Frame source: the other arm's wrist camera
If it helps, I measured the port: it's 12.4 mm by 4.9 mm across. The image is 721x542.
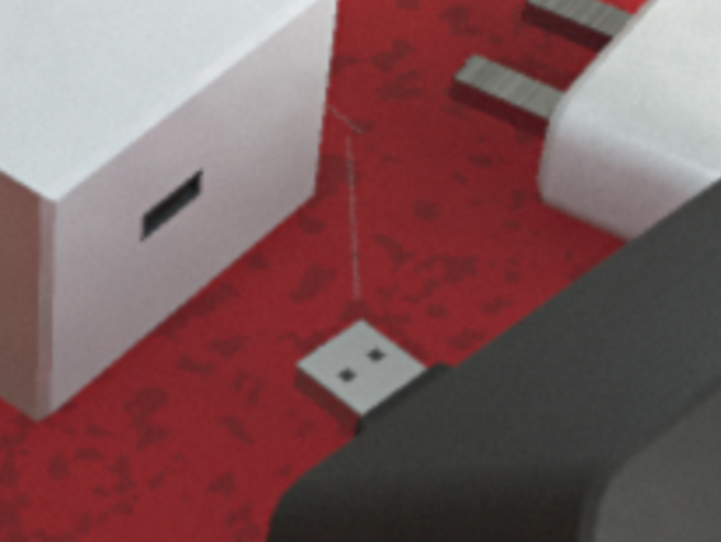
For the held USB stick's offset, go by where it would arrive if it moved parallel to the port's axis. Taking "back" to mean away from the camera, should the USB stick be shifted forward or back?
forward
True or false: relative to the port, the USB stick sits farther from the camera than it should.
True
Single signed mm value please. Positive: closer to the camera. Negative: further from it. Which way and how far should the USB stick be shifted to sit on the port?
6.7
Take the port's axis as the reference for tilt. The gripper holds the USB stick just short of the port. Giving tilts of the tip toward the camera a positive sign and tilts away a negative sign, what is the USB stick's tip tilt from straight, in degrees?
-4°
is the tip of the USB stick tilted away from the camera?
yes
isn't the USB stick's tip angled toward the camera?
no
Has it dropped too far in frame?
Yes
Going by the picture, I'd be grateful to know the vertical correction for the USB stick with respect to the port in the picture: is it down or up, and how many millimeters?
Up, 6.1 mm
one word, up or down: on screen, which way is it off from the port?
down
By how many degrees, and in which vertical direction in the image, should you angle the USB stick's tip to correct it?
6° down
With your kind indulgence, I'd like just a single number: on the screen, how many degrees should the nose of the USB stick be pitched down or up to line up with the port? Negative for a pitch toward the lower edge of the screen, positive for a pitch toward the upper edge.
-6°
